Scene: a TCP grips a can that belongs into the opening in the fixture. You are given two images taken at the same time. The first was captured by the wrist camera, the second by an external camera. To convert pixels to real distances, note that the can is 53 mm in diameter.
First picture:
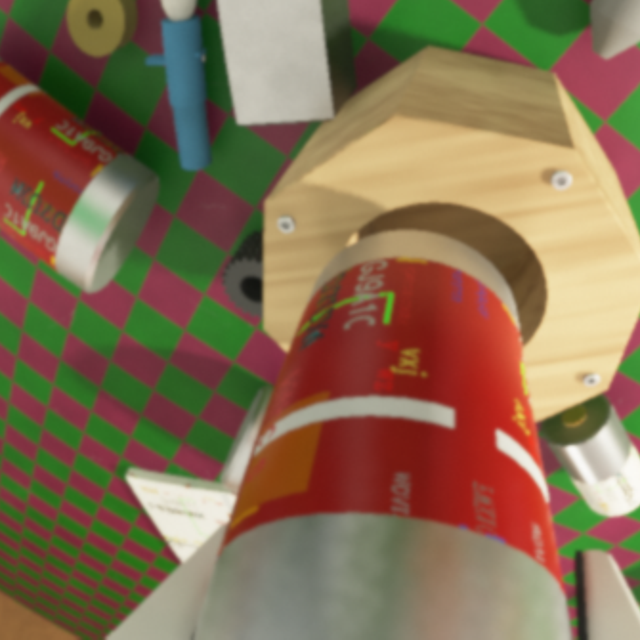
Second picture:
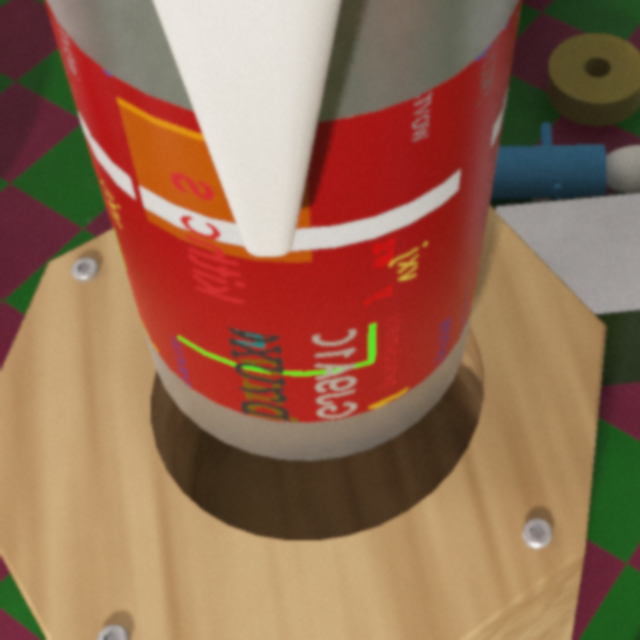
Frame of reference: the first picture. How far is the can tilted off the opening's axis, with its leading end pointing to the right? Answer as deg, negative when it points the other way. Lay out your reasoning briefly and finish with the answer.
Leading end at [412, 321]
50 mm back along its center line: [398, 462]
If it were straight, that would be at [386, 477]
The difference has a component of 10.8 px to the right
At about 5.25 px/mm, that's 10.8 / 5.25 = 2.1 mm
Its rear end leans asin(2.1 / 50) = 2° that way, so its leading end points to the left
Final answer: -2

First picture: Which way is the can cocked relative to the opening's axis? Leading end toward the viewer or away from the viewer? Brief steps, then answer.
Leading end at [412, 321]
50 mm back along its center line: [398, 462]
If it were straight, that would be at [386, 477]
The difference has a component of 15.5 px toward the viewer
At about 3.06 px/mm, that's 15.5 / 3.06 = 5.1 mm
Its rear end leans asin(5.1 / 50) = 6° that way, so its leading end points away from the viewer
Final answer: Away
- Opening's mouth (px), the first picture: [440, 297]
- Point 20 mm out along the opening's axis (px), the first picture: [434, 345]
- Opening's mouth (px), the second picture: [318, 384]
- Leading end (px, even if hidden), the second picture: [312, 319]
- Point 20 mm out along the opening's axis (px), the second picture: [304, 321]
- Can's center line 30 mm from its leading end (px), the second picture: [305, 218]
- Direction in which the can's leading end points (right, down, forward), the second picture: [-0.11, 0.54, 0.83]
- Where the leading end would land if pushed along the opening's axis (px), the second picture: [319, 353]
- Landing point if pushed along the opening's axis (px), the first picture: [417, 296]
